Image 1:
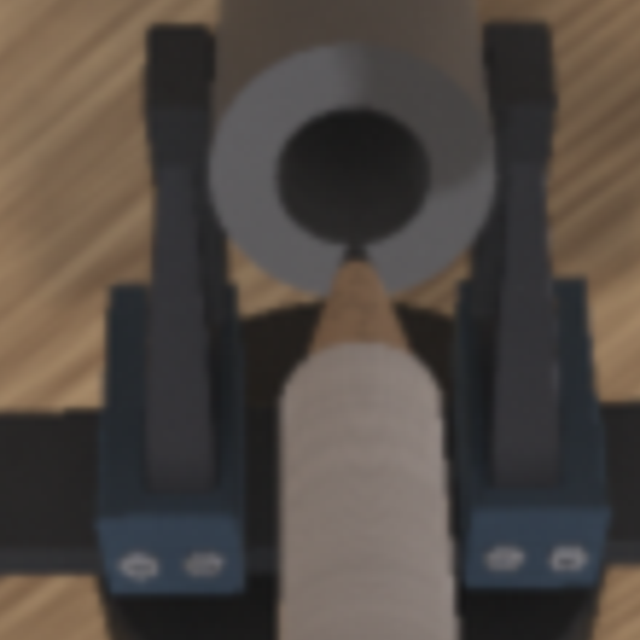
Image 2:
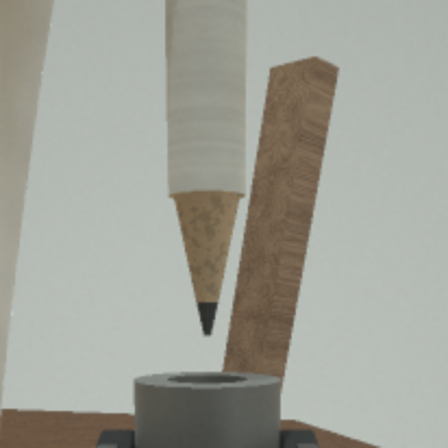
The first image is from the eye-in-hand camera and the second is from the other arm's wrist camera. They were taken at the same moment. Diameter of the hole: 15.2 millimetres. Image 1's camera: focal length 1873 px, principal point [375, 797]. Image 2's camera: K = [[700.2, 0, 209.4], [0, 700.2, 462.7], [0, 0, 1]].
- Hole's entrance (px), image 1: [353, 178]
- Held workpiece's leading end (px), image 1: [355, 242]
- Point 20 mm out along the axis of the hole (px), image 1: [357, 303]
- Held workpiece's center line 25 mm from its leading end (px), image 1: [361, 411]
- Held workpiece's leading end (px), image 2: [207, 335]
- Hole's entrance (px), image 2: [207, 379]
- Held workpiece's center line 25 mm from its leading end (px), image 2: [206, 191]
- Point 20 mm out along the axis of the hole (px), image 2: [207, 269]
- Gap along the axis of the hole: 8.1 mm
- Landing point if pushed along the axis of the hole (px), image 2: [207, 379]
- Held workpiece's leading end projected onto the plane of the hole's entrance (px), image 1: [353, 193]
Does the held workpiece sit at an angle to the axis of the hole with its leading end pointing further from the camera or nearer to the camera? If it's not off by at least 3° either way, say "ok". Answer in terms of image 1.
ok
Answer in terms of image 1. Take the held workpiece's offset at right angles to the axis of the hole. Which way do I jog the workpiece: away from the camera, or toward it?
toward
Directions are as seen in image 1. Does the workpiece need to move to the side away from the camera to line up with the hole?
No
